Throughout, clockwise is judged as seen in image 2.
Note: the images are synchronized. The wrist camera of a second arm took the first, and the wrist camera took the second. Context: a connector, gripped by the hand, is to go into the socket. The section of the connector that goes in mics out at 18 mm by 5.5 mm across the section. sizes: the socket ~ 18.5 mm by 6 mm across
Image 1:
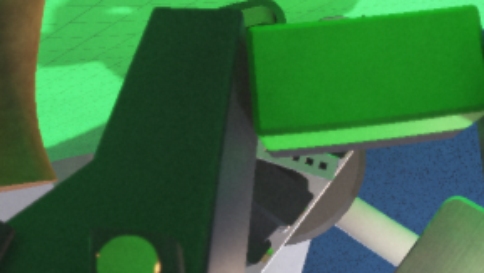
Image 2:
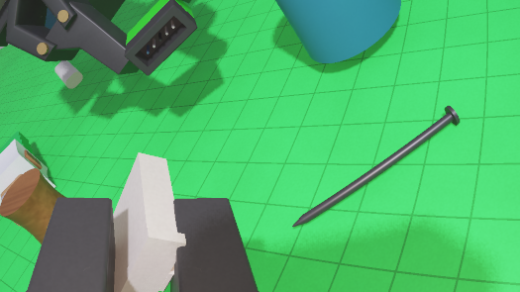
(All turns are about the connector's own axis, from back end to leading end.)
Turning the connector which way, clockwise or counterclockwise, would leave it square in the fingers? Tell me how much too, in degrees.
19° counterclockwise

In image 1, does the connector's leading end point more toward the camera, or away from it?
Toward

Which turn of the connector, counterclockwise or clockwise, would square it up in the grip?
Counterclockwise
